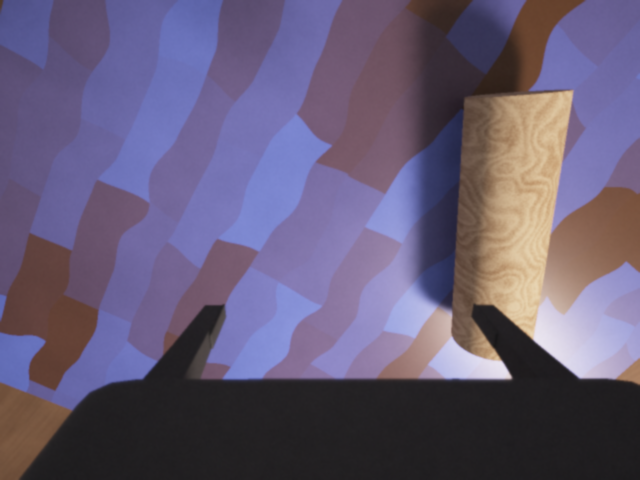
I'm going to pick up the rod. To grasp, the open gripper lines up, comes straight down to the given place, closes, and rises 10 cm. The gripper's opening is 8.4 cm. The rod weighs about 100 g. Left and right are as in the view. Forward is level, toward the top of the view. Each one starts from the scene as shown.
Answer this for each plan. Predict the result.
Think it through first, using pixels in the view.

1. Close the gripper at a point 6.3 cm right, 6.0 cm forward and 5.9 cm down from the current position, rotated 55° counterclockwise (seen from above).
Open fingertips: [424, 194] and [563, 24]
Their height above the table: 2.6 cm
Way in: clear.
The fingers overlap it by 1.5 cm from their tips.
They meet a corner or a slope.
That's too steep for friction to hold.
Answer: It slips out as the fingers close.

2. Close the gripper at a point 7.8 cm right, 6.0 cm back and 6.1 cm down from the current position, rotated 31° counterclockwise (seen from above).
Open fingertips: [410, 374] and [552, 309]
Their height above the table: 2.4 cm
Way in: clear.
The fingers overlap it by 1.8 cm from their tips.
They meet a corner or a slope.
That's too steep for friction to hold.
Answer: It slips out as the fingers close.

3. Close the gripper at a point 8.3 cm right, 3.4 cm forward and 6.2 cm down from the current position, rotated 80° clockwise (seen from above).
Open fingertips: [522, 77] and [517, 256]
Their height above the table: 2.3 cm
Way in: a finger hits the rod at [530, 272].
Answer: A finger hits the rod on the way in.

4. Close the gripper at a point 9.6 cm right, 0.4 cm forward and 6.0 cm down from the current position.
Open fingertips: [449, 236] and [620, 235]
Their height above the table: 2.5 cm
Way in: clear.
The fingers overlap it by 1.7 cm from their tips.
Width at the pads: 4.0 cm
Once gripped, the pads press on it about 10° from head-on.
Weight: about 100 g
Center of mass: [501, 230], 0.2 cm horizontally from the middle of where it's gripped
The pads can hold that.
Answer: It's held firmly, and lifts cleanly.

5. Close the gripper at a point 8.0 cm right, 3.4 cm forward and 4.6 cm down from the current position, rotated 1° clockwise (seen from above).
Open fingertips: [433, 181] and [630, 183]
Their height above the table: 3.9 cm
Way in: clear.
The fingers overlap it by 0.3 cm from their tips.
They meet a corner or a slope.
That's too steep for friction to hold.
Answer: It slips out as the fingers close.

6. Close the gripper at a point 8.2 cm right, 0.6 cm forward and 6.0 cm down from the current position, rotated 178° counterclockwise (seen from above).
Open fingertips: [422, 229] and [593, 234]
Their height above the table: 2.5 cm
Way in: clear.
The fingers overlap it by 1.7 cm from their tips.
Width at the pads: 4.0 cm
Once gripped, the pads press on it about 15° from head-on.
Weight: about 100 g
Center of mass: [501, 230], 0.2 cm horizontally from the middle of where it's gripped
The pads can hold that.
Answer: It's held firmly, and lifts cleanly.
